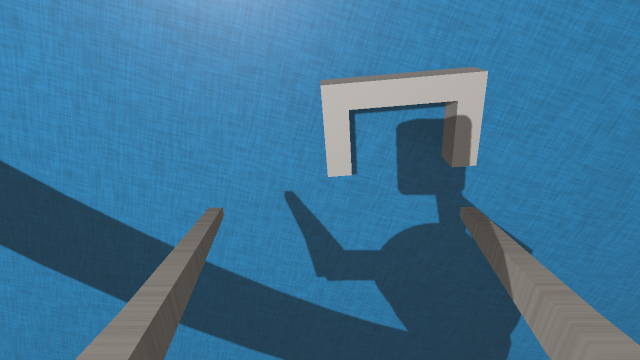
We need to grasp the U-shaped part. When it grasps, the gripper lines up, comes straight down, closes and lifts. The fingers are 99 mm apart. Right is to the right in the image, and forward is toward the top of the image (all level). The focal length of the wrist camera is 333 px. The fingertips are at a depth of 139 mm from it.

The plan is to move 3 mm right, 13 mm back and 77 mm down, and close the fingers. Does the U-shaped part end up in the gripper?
Yes.
